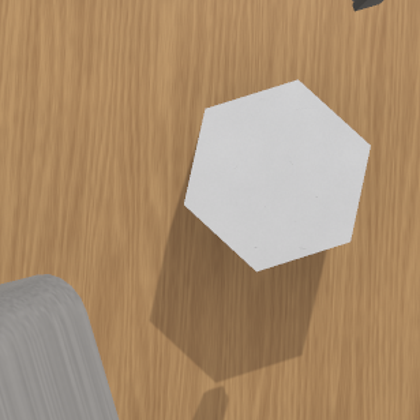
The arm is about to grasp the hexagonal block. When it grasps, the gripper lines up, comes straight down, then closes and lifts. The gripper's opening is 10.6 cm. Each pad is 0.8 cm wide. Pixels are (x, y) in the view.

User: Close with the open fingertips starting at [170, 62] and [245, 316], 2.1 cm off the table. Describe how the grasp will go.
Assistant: It slips out as the fingers close.
